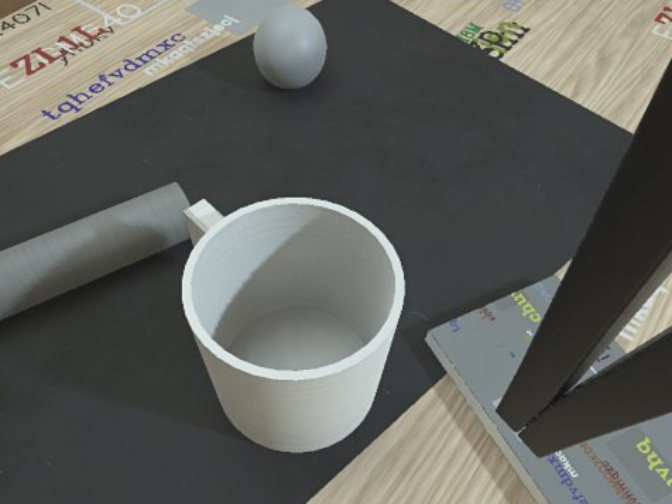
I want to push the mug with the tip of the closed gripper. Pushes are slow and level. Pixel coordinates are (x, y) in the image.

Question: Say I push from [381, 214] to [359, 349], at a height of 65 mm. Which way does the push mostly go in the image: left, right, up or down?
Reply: down

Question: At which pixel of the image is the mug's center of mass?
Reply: [287, 333]

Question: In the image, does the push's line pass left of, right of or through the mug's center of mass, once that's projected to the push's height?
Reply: Right of it

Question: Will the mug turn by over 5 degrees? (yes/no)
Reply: yes
